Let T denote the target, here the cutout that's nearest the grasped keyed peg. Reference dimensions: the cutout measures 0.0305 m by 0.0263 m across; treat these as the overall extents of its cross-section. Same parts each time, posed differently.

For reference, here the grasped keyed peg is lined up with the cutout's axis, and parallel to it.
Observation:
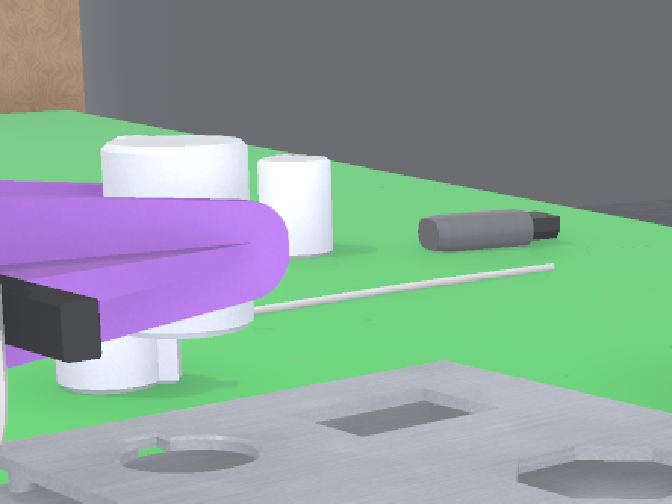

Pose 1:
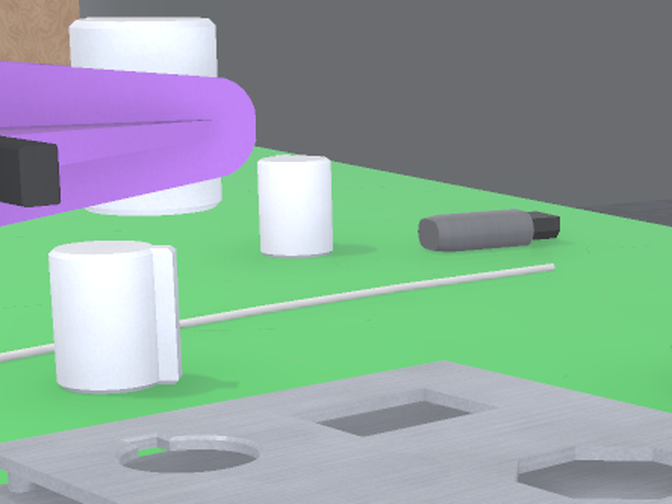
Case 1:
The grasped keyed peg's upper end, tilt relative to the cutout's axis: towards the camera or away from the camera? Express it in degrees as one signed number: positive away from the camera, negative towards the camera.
0
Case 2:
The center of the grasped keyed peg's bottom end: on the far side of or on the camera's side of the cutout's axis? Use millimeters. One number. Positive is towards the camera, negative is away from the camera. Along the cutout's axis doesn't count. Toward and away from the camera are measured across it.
-8.5
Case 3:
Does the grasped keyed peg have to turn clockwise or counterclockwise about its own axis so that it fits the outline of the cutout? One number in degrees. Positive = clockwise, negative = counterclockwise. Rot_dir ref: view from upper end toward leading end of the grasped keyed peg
0
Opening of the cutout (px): (189, 453)
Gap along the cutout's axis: 45.1 mm

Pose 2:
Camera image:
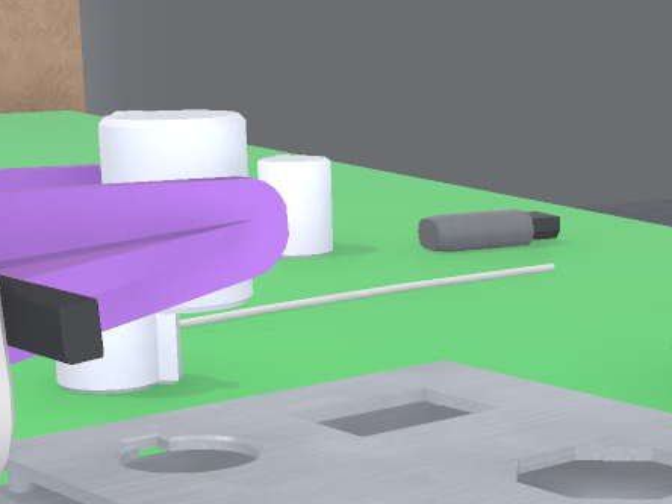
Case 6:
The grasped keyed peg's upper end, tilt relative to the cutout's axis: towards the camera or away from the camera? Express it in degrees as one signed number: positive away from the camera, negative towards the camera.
0
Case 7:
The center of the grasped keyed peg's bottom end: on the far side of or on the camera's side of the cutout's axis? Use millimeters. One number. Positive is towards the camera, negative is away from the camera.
0.0
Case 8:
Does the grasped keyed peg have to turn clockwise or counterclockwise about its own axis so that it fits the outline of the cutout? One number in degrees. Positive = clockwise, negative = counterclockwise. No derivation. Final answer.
0
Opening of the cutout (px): (189, 453)
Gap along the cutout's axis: 28.6 mm

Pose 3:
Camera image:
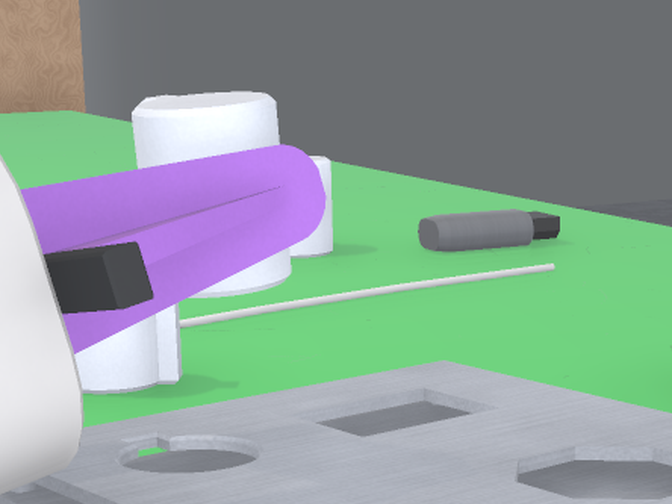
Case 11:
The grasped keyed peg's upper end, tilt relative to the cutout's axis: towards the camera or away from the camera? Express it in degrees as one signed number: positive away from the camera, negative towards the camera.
-2
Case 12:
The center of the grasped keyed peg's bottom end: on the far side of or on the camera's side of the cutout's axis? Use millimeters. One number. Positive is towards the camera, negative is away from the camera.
-6.0
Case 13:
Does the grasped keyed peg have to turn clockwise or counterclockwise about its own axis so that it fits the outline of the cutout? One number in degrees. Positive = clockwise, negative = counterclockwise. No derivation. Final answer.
0
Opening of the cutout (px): (189, 453)
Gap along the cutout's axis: 30.8 mm

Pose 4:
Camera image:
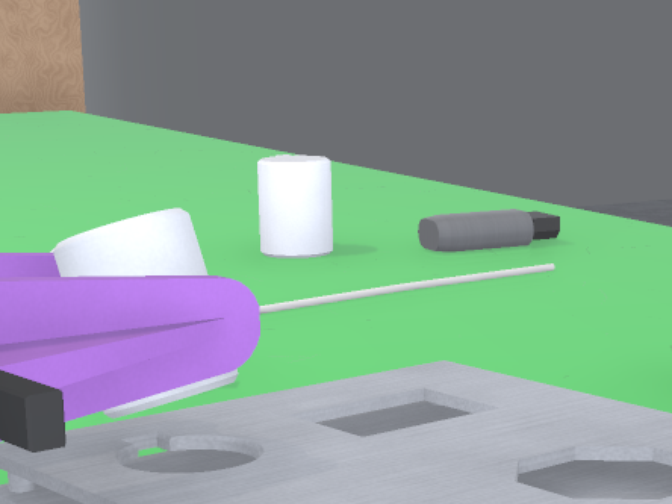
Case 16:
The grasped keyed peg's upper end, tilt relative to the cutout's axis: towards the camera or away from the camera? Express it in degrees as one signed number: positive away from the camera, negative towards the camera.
12
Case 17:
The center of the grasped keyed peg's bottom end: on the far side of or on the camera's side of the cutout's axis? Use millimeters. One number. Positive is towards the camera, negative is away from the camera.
-4.3
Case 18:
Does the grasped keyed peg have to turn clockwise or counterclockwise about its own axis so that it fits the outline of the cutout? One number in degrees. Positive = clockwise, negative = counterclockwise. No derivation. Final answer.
-20
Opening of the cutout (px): (189, 453)
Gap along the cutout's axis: 9.3 mm

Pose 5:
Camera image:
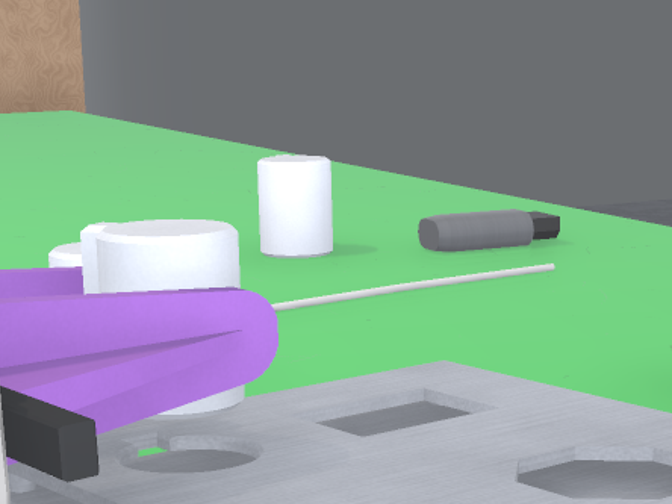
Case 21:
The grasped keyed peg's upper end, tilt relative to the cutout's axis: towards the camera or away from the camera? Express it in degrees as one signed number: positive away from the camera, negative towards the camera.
0
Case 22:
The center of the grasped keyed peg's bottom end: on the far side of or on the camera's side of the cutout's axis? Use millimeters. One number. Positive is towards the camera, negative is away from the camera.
-7.9
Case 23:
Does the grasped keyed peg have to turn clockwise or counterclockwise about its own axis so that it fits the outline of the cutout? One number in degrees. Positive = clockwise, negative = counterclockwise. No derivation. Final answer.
24
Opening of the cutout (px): (189, 453)
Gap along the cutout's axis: 7.5 mm

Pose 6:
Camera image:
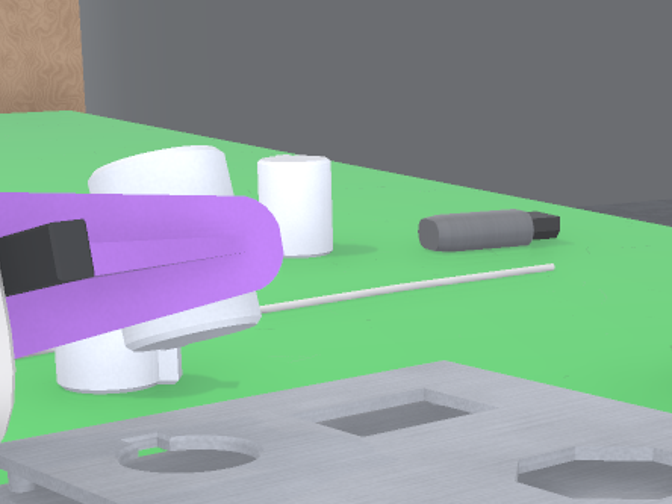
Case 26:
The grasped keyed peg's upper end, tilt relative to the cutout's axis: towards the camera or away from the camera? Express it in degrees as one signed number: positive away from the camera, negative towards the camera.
15
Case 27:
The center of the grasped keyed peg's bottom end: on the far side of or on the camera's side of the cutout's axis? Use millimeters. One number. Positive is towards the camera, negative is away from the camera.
-7.2
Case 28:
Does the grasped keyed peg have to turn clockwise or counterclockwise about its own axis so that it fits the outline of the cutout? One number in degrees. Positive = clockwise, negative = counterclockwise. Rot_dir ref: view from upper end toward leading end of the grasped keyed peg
-15
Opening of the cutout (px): (189, 453)
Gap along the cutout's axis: 20.5 mm
